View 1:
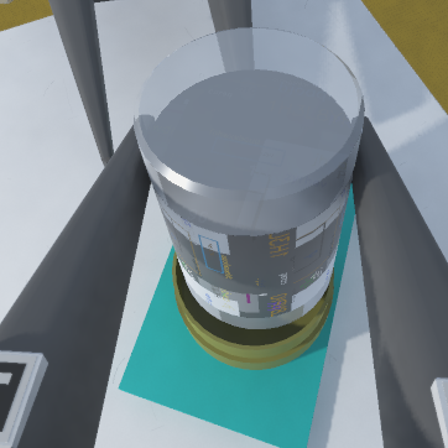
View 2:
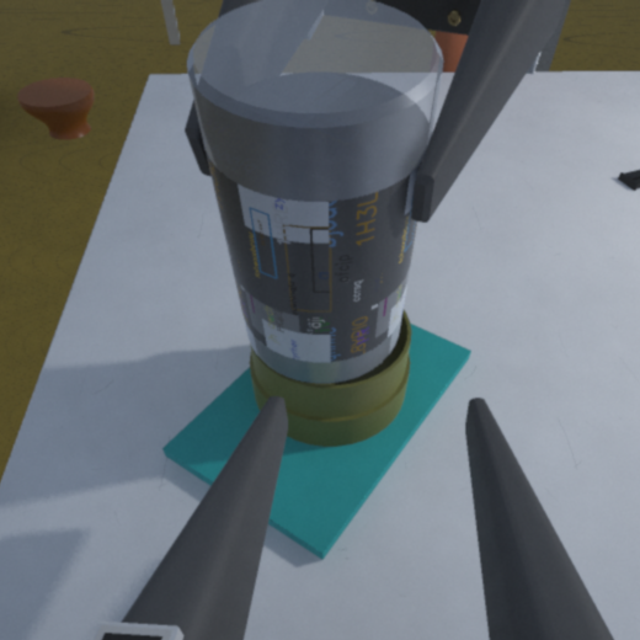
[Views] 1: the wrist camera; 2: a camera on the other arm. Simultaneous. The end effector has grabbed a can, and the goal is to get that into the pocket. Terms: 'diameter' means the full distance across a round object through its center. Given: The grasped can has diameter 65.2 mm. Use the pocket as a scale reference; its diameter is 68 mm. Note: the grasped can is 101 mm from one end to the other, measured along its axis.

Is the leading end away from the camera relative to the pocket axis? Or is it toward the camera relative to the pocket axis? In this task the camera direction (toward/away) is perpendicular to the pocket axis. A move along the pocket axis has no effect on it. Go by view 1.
away

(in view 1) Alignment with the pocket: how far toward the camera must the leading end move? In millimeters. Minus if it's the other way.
2.9

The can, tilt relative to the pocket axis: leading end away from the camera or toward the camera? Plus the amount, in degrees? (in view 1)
toward, 6 deg

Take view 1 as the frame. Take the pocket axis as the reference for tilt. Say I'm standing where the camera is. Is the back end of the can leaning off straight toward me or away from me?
Away

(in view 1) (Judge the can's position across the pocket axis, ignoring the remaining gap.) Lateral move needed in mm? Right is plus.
-2.3 mm

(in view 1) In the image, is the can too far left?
No

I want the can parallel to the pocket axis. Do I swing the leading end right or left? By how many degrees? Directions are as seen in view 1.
left, 1 deg
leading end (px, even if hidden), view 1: [256, 256]
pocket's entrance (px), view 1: [251, 265]
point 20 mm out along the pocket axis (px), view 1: [250, 249]
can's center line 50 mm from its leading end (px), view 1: [252, 195]
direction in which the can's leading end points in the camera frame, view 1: [0.10, 0.59, 0.80]
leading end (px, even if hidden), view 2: [323, 324]
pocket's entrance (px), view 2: [330, 326]
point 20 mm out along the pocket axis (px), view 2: [330, 289]
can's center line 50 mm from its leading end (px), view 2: [320, 222]
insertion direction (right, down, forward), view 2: [-0.02, 0.57, 0.82]
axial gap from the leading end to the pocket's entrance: 3.4 mm
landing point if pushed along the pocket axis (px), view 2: [323, 330]
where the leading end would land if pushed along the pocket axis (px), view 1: [256, 259]
